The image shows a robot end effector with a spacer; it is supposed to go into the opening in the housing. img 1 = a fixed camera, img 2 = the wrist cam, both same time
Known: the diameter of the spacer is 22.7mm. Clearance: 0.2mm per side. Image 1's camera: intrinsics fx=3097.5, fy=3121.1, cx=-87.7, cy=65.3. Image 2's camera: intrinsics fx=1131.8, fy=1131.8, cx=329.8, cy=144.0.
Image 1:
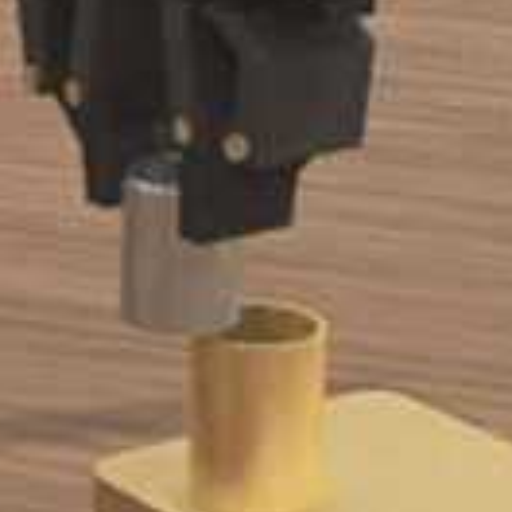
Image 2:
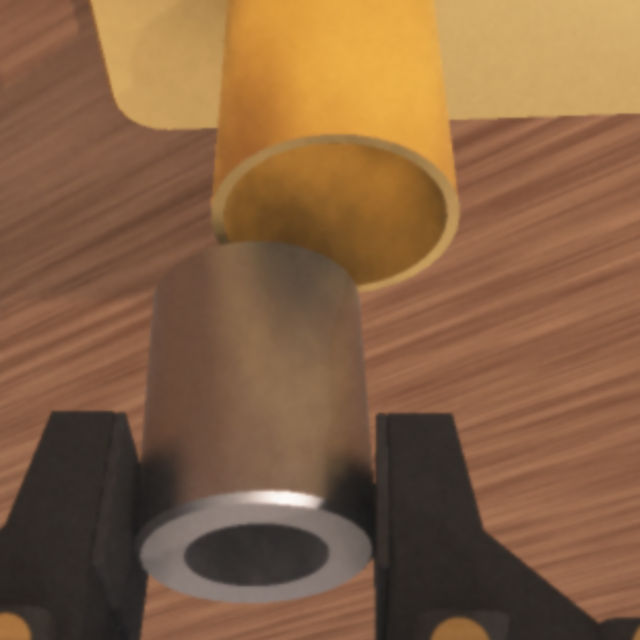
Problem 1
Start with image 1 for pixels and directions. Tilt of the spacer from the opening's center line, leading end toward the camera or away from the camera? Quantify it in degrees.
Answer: Away, 1°
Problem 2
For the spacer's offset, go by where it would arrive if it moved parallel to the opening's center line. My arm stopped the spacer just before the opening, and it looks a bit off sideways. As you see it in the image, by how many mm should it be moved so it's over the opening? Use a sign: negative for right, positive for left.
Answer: -15.1 mm
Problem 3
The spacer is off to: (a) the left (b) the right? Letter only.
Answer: a
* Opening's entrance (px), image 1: [258, 325]
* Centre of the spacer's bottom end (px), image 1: [178, 314]
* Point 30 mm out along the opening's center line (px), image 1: [262, 172]
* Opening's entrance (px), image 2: [335, 220]
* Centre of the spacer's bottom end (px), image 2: [256, 306]
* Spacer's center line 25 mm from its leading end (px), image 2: [257, 523]
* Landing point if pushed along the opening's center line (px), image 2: [257, 293]
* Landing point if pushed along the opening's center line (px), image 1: [178, 323]
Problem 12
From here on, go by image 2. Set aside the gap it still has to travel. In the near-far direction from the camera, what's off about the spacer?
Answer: It's too far from the camera.
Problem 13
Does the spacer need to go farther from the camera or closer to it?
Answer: Closer to the camera, by 12.7 mm.
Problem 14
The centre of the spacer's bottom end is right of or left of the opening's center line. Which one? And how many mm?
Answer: Left, 8.3 mm
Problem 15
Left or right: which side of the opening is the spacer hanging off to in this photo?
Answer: left
